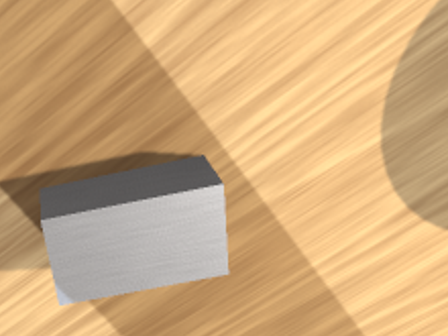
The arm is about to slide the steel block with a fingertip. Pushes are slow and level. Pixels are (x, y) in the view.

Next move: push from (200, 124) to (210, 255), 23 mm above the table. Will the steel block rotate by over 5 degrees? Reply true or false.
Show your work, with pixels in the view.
In the view, it goes mostly down.
The center of mass is at (131, 230). Projected to the push's height, it's at (134, 240).
The push's line passes right of the center of mass.
Pushing down, right of the center of mass, turns it clockwise.
Answer: true
